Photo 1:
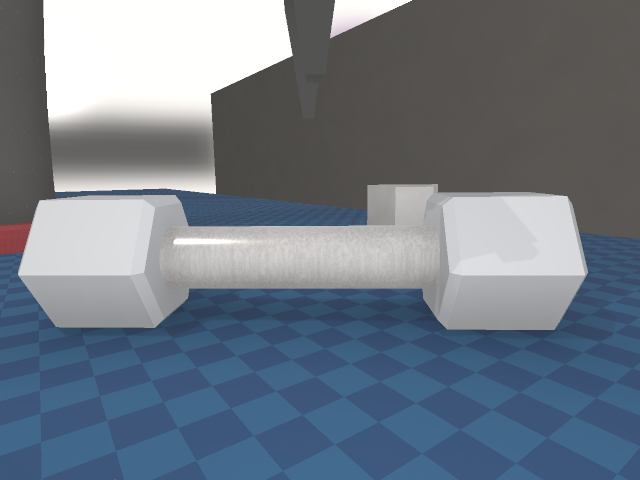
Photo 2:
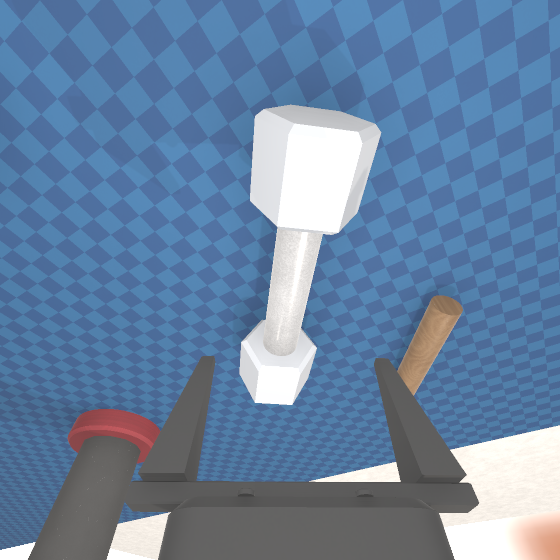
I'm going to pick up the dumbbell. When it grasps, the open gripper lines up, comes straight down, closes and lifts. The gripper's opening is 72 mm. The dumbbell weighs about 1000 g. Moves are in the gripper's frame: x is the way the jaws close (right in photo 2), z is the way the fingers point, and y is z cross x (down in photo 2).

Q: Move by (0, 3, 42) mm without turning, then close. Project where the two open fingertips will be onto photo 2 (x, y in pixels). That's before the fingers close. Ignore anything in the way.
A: (227, 300) and (354, 303)

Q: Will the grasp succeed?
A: No.
